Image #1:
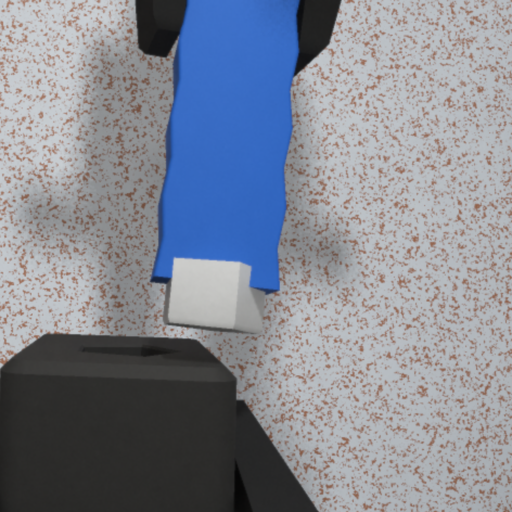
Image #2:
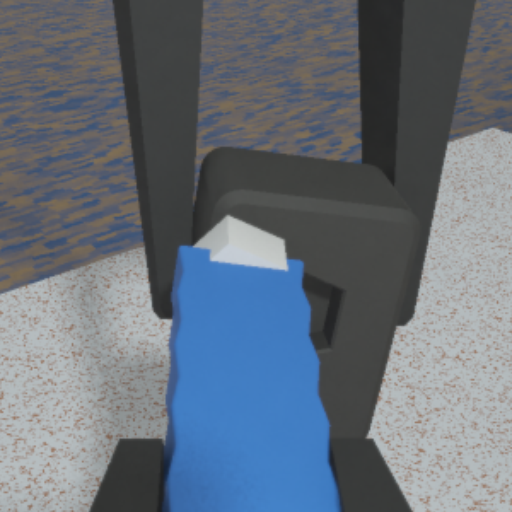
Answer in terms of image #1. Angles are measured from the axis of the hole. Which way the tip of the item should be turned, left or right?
It should be turned to the right.
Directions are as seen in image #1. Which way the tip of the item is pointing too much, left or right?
It points too much to the left.
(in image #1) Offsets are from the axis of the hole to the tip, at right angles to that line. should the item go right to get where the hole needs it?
no
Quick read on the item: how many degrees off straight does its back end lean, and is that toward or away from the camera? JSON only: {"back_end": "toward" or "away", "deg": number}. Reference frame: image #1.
{"back_end": "away", "deg": 7}
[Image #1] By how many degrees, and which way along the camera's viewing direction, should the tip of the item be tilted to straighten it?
7° away from the camera
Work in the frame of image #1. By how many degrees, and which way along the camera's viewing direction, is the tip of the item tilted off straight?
7° toward the camera
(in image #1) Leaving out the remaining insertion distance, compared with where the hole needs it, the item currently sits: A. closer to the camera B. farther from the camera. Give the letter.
A
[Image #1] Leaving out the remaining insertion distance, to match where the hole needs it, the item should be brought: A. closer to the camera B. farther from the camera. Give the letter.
B
